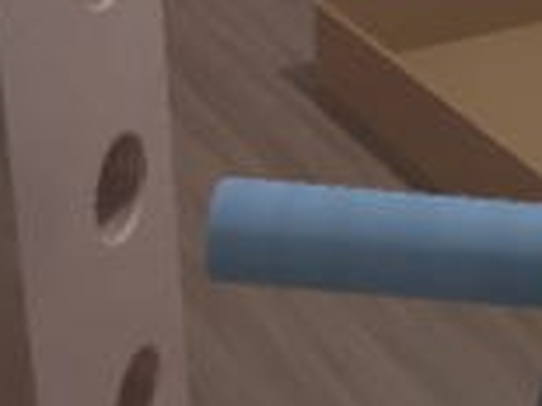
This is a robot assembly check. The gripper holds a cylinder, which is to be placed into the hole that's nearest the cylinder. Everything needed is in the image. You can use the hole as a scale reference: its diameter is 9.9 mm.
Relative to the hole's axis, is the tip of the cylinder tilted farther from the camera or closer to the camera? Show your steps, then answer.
If it were straight, the cylinder would be seen about 70° from end-on
It's seen about 76° from end-on
Its tail end leans 76 - 70 = 6° farther from the camera, so its tip points closer to the camera
=> Closer

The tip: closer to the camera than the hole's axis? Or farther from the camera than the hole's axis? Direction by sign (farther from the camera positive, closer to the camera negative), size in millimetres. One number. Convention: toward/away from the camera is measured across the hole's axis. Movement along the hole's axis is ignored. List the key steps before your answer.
Tip at x=219, y=229, hole at x=121, y=187
Gap along the axis ≈ 10.9 mm
Pushed straight in, it lands at x=102, y=219
Its miss has a component of 14.5 px closer to the camera
Scale that way ≈ 4.56 px/mm
Offset = 14.5 / 4.56 = 3.2 mm
=> -3.2
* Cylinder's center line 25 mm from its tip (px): x=494, y=253
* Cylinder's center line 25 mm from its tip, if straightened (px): x=490, y=253
